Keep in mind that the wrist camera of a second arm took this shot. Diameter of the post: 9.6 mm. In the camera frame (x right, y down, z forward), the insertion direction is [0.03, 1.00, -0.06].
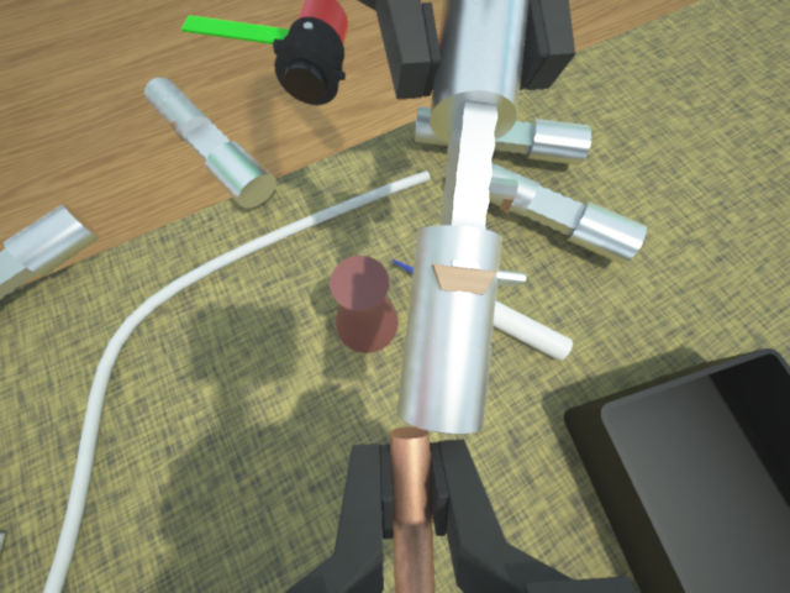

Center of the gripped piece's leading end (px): (439, 419)
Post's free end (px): (409, 432)
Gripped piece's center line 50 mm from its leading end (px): (460, 218)
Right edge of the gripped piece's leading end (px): (482, 424)
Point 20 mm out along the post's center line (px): (406, 349)
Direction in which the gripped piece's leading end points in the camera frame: [-0.11, 0.99, -0.03]
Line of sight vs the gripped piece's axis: 74°
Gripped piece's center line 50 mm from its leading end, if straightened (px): (431, 218)
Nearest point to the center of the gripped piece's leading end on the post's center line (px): (408, 420)
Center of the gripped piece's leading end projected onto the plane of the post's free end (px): (439, 430)
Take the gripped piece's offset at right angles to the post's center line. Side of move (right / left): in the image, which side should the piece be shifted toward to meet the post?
Left
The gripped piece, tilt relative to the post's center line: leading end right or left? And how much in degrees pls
Left, 8°
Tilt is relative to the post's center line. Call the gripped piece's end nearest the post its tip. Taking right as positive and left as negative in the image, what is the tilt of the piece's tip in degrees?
-8°
